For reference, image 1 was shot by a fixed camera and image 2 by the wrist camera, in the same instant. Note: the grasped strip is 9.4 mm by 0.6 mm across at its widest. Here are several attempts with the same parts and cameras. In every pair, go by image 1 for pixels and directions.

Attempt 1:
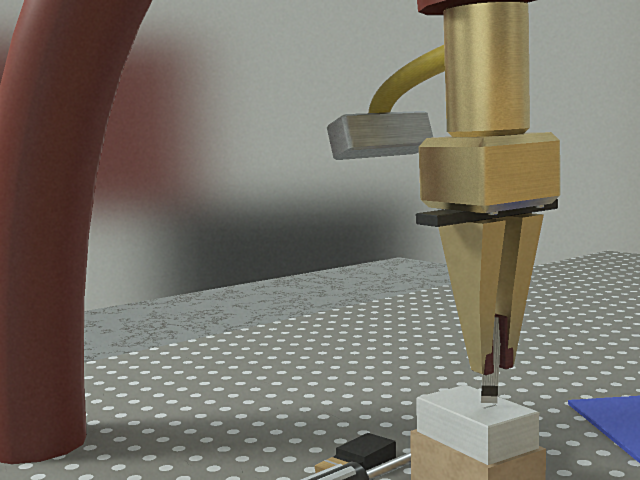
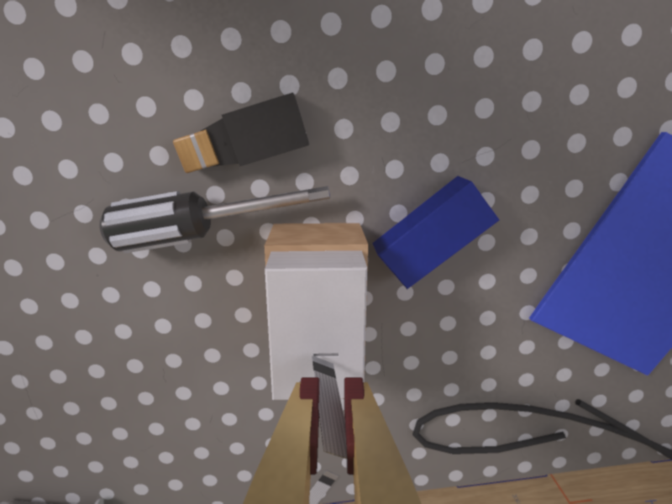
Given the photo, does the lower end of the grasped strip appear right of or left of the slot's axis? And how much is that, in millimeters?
left, 0.7 mm
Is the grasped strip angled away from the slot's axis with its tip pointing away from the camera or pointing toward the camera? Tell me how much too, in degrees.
toward, 4 deg
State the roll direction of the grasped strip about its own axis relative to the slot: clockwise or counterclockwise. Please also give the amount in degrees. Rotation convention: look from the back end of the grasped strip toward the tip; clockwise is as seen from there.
clockwise, 27 deg
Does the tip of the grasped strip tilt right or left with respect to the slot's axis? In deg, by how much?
left, 3 deg
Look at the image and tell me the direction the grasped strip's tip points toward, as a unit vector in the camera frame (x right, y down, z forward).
[-0.03, 1.00, 0.07]
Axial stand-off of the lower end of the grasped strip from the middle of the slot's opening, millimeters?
2.4 mm

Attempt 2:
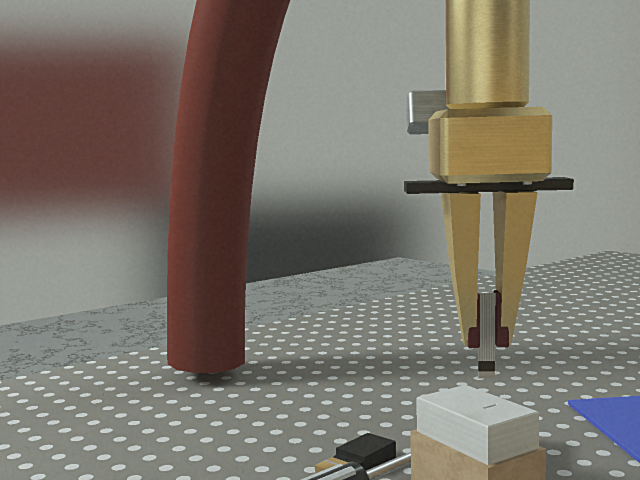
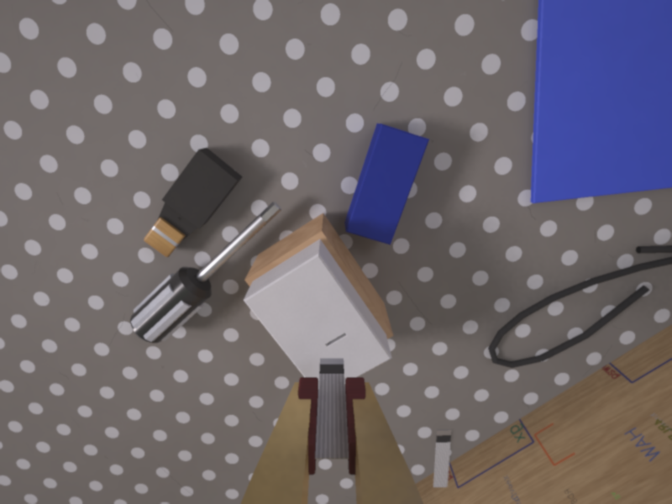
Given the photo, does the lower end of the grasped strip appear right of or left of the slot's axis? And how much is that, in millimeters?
left, 2.1 mm
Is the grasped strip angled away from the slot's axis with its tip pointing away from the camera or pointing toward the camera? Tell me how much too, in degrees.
0 deg
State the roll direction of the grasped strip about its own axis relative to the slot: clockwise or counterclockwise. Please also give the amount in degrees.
clockwise, 33 deg
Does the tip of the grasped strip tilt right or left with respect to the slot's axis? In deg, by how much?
0 deg
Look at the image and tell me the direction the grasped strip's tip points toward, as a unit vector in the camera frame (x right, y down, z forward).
[0.03, 0.99, 0.13]
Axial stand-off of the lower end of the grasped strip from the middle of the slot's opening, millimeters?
16.2 mm

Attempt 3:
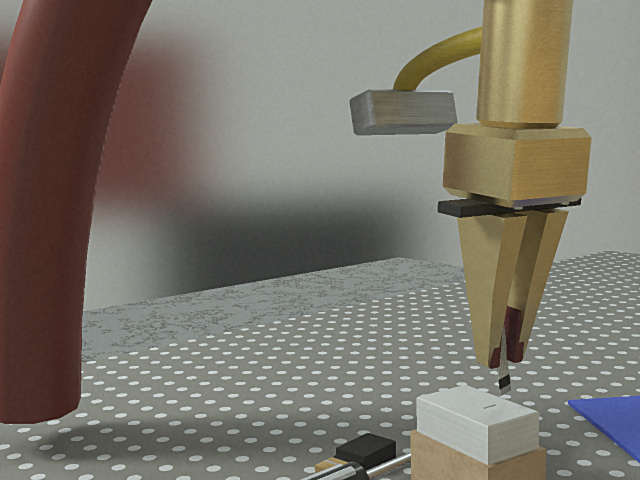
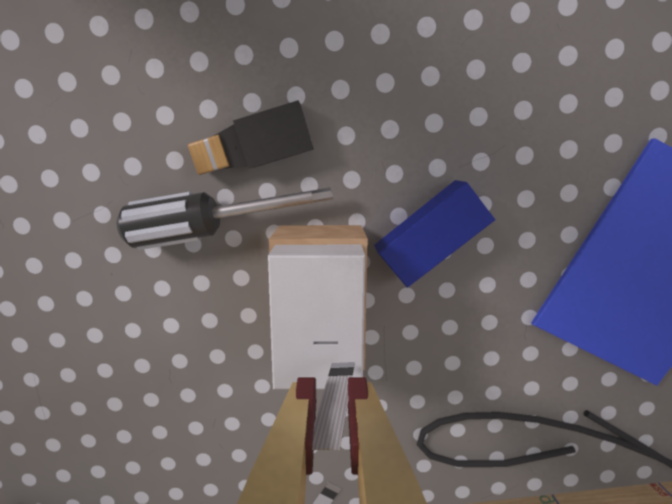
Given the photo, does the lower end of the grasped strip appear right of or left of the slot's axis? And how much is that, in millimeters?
right, 8.4 mm
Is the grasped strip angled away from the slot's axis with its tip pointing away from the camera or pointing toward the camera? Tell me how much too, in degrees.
away, 6 deg
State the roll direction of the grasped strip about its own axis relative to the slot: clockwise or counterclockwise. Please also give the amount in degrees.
counterclockwise, 8 deg
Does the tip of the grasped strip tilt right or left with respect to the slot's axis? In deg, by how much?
right, 6 deg
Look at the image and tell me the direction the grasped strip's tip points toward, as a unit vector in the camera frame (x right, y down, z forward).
[0.15, 0.97, 0.21]
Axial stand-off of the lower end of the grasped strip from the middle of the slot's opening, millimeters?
7.6 mm

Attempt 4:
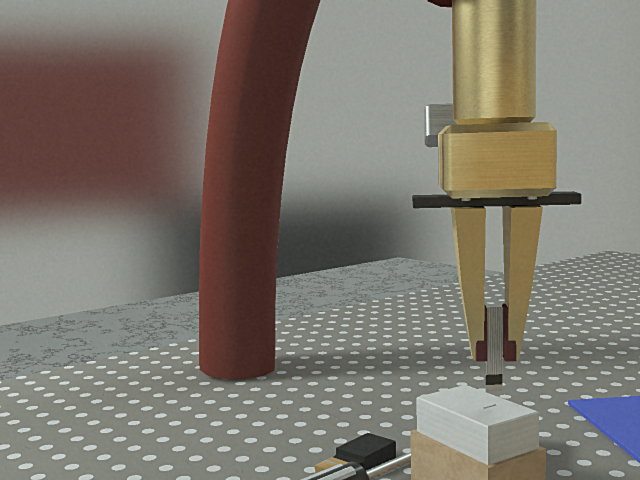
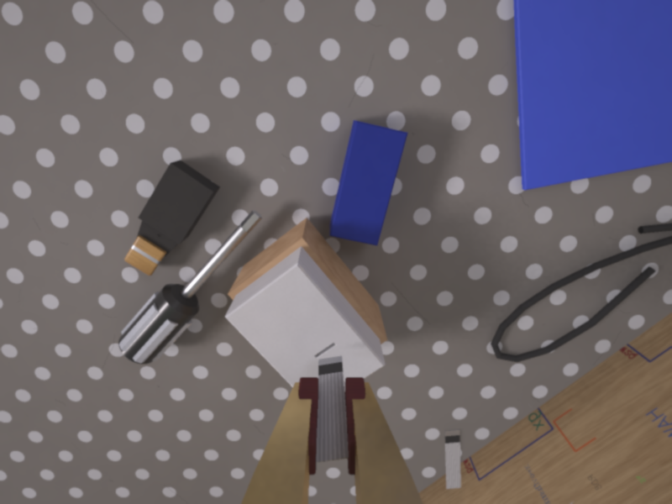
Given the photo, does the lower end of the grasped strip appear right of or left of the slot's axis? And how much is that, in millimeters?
right, 1.9 mm
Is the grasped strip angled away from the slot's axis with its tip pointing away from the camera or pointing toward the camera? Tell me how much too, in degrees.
away, 1 deg
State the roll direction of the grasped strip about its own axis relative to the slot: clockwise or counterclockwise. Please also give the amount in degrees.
clockwise, 28 deg
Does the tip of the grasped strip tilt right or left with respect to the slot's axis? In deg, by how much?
left, 1 deg
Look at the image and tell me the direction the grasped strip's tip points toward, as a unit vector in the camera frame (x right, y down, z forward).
[0.02, 0.99, 0.15]
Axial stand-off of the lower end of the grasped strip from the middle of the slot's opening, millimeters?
8.2 mm

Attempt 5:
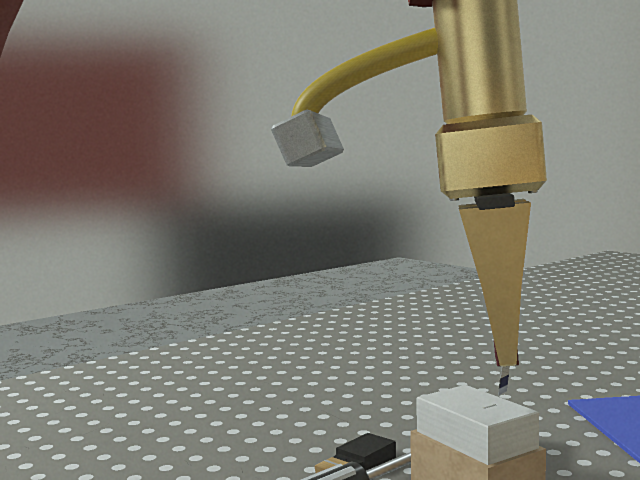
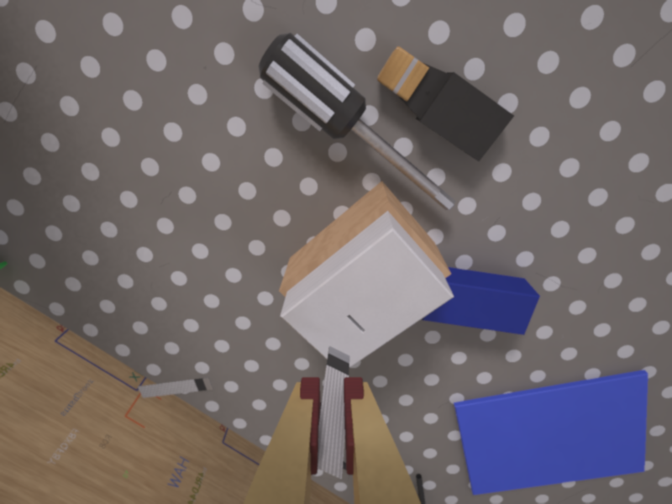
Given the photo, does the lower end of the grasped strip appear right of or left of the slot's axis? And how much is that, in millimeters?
right, 6.6 mm
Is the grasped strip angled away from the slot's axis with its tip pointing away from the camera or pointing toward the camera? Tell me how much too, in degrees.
away, 3 deg
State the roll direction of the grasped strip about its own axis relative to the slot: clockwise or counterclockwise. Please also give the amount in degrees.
counterclockwise, 17 deg
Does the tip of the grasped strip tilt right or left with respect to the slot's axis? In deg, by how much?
left, 7 deg
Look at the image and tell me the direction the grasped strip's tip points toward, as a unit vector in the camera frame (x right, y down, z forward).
[-0.07, 0.98, 0.20]
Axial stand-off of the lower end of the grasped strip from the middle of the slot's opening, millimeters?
10.1 mm

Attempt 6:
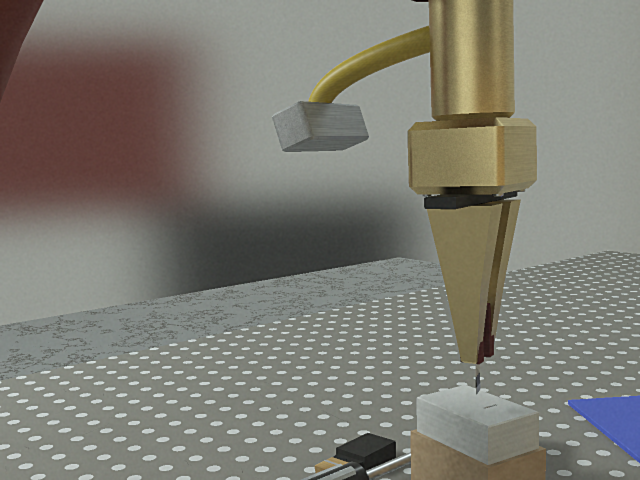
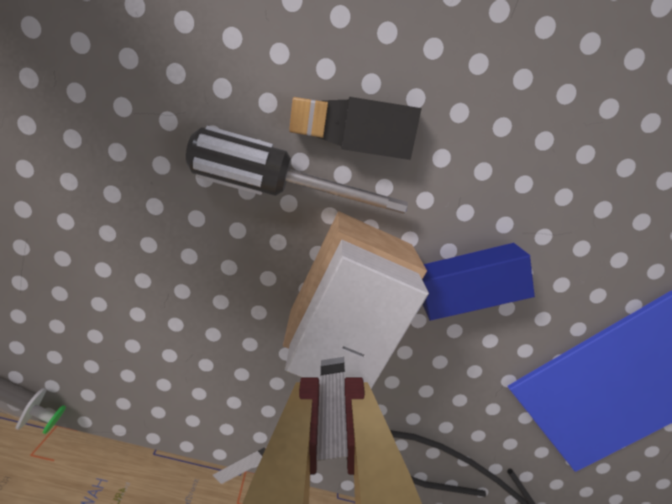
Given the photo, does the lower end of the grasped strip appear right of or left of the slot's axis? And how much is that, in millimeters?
left, 6.7 mm
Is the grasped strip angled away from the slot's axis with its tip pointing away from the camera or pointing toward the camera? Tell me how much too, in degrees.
toward, 1 deg
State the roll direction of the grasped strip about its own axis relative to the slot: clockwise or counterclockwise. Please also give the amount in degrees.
counterclockwise, 35 deg
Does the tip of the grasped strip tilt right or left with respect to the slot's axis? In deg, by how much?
right, 1 deg
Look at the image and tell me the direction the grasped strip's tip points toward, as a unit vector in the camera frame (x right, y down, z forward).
[0.04, 0.99, 0.11]
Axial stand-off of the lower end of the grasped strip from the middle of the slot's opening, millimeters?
10.4 mm
